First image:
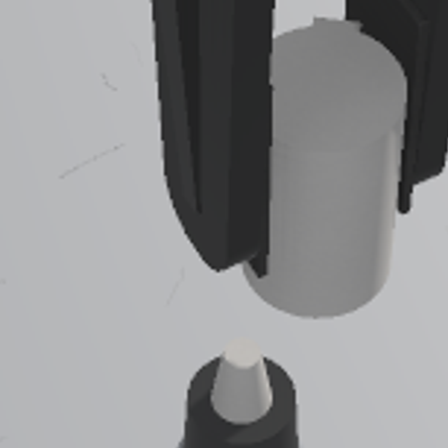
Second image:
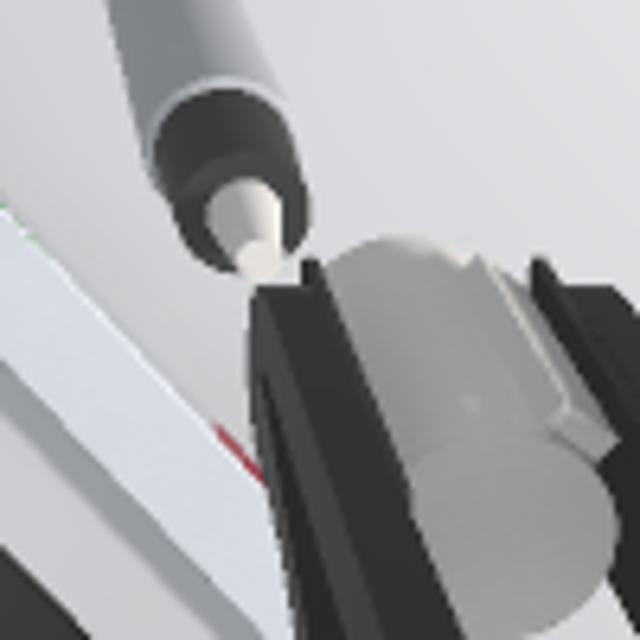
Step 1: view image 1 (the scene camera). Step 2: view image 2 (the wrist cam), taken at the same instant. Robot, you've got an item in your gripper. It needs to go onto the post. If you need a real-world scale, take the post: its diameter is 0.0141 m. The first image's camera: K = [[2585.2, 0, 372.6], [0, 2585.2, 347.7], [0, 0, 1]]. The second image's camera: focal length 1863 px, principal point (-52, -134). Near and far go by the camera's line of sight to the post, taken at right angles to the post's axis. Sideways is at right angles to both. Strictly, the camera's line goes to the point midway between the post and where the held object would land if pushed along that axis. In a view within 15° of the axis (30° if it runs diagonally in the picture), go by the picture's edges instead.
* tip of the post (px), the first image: (242, 352)
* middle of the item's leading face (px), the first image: (316, 258)
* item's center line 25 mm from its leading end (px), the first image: (323, 114)
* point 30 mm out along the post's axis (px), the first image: (244, 190)
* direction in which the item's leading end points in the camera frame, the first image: [-0.05, 0.56, 0.83]
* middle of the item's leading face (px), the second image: (395, 324)
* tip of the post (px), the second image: (259, 260)
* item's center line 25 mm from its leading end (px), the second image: (477, 503)
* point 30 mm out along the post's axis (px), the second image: (325, 451)
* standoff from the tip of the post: 11.7 mm
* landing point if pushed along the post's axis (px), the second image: (364, 258)
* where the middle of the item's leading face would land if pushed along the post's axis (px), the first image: (312, 318)

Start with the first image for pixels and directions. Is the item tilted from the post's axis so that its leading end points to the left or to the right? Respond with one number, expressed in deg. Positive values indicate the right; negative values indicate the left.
0
